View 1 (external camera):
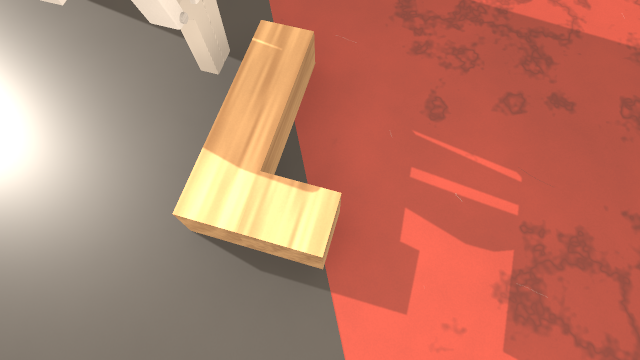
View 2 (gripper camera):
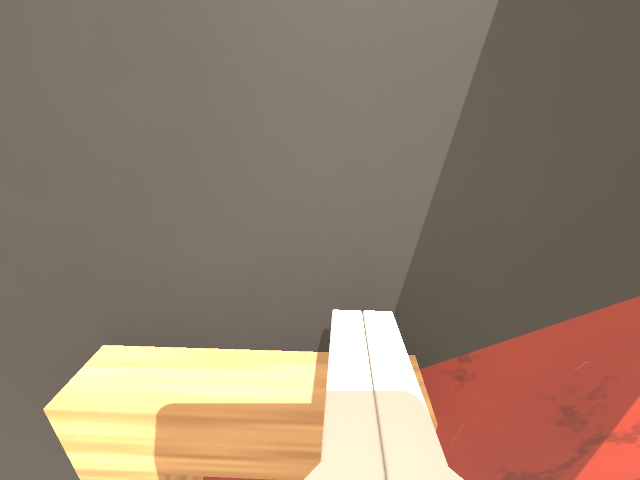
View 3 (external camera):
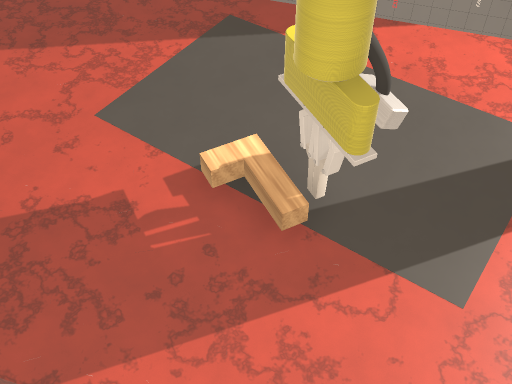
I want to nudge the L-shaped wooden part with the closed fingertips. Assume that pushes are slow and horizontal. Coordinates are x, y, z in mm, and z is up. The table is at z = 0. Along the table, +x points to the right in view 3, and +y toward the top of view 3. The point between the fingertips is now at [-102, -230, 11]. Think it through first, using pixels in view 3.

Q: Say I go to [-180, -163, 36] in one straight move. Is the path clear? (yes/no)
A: Path of the gripper's tip: [315, 191] to [240, 129]
Height above the table: 11 mm to 36 mm
After 45 mm, a finger hits the L-shaped wooden part at [275, 158].
Answer: no
